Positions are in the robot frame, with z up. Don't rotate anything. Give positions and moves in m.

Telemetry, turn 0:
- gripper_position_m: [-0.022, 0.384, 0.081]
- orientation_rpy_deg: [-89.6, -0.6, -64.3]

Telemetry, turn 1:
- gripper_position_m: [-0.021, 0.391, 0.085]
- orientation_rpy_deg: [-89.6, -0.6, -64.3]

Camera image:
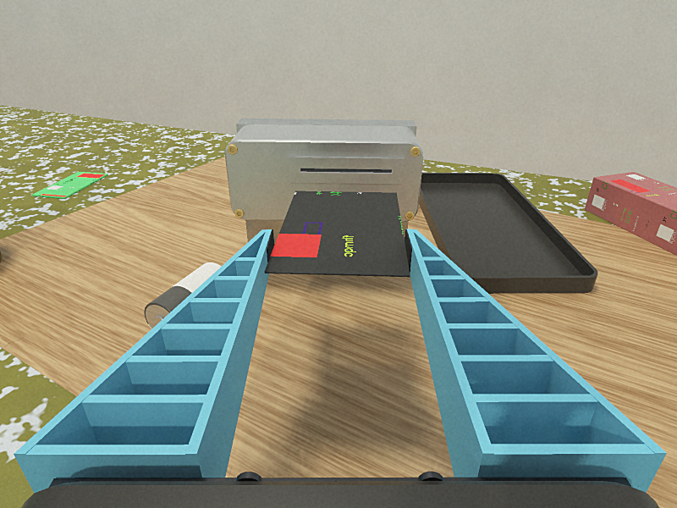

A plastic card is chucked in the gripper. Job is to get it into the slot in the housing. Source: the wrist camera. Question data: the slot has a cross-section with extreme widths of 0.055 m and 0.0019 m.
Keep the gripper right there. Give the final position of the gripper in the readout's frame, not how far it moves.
[-0.021, 0.391, 0.085]
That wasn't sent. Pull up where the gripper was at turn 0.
[-0.022, 0.384, 0.081]
